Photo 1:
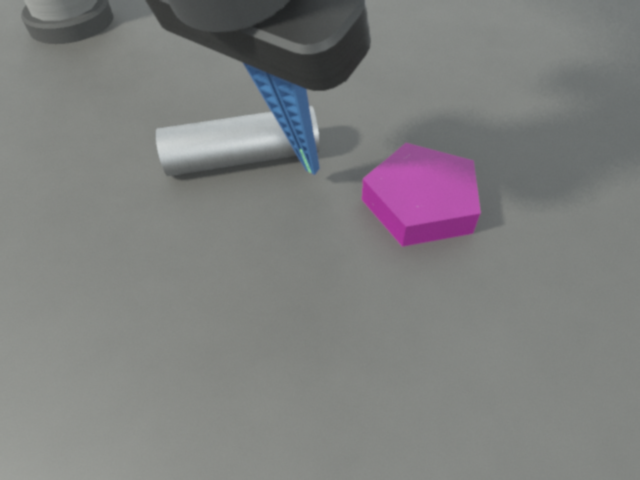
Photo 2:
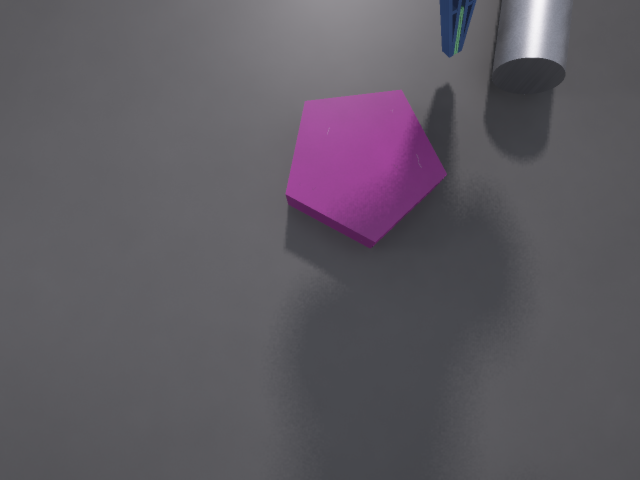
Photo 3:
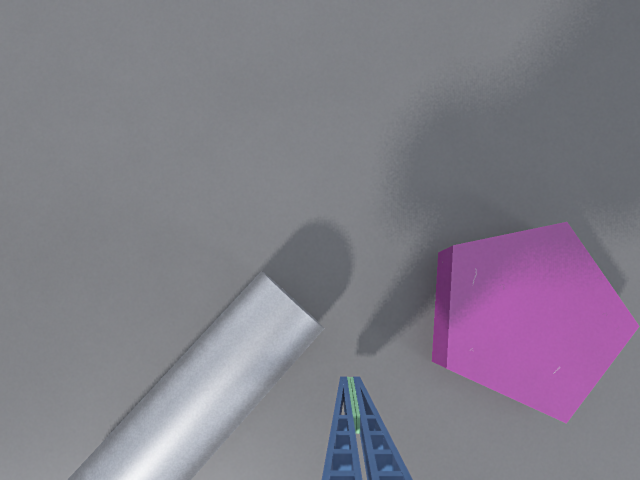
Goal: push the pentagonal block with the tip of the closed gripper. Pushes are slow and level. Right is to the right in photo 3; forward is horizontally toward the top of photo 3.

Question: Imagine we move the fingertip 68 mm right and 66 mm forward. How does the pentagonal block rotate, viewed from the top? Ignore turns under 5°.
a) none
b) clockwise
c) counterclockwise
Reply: b

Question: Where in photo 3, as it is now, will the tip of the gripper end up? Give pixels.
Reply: (500, 228)

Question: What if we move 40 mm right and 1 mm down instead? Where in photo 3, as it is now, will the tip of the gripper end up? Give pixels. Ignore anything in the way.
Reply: (444, 383)

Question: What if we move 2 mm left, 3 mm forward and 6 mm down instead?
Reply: (345, 373)

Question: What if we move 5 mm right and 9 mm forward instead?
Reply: (360, 362)
